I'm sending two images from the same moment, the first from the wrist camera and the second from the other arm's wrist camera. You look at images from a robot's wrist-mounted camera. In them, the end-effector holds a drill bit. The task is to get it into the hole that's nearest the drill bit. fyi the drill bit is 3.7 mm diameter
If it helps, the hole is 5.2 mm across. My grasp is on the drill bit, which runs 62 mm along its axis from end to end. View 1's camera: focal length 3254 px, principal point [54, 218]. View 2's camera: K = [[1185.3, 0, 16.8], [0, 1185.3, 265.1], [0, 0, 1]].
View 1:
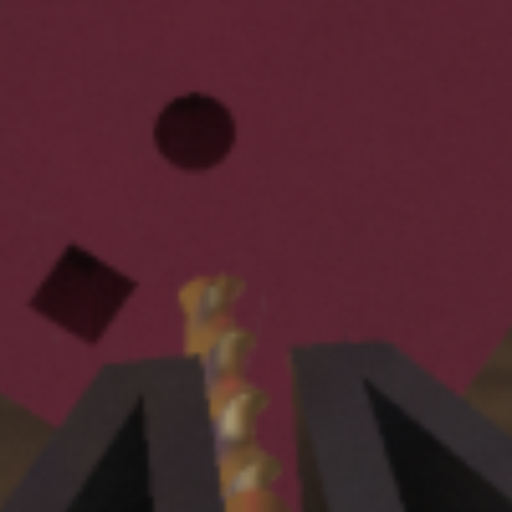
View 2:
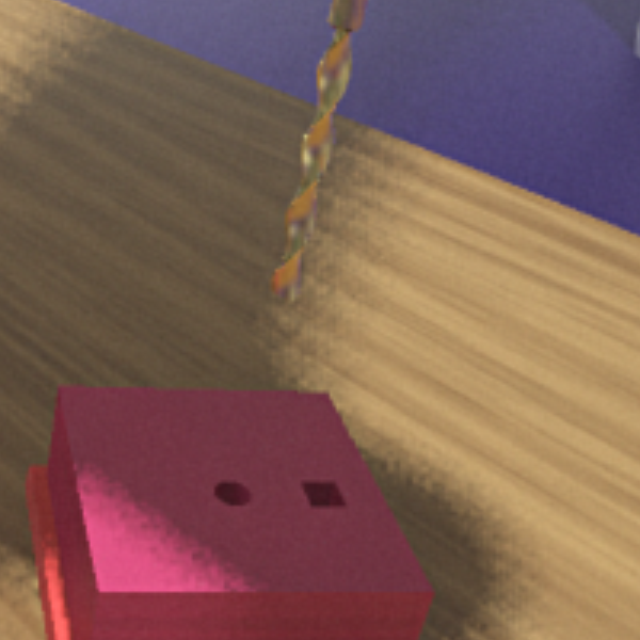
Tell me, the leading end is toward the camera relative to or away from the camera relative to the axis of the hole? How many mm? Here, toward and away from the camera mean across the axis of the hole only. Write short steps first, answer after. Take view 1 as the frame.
View 1: leading end at [212, 290], hole at [194, 132]
View 2: leading end at [283, 293], hole at [232, 493]
Let g be the gap along the axis, d the offset away from view 1's camera, and s the offset to the right in view 1
s ≈ -0.5 mm
In view 1 it looks 8.6 mm out along the axis: 0.26 g + 0.96 d = 8.6
In view 2 it looks 25.1 mm out along the axis: 0.79 g + 0.56 d + 0.25 s = 25.1
Solving: g = 31.7 mm, d = 0.4 mm
Answer: away, 0.4 mm
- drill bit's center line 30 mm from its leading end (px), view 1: [246, 491]
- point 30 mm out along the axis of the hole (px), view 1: [220, 274]
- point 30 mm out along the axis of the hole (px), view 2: [275, 306]
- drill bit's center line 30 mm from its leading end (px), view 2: [336, 62]
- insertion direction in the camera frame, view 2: [-0.09, 0.87, 0.49]
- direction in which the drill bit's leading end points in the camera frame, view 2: [-0.09, 0.87, 0.49]
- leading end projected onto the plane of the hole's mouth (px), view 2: [236, 494]
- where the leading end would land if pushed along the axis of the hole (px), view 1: [187, 136]
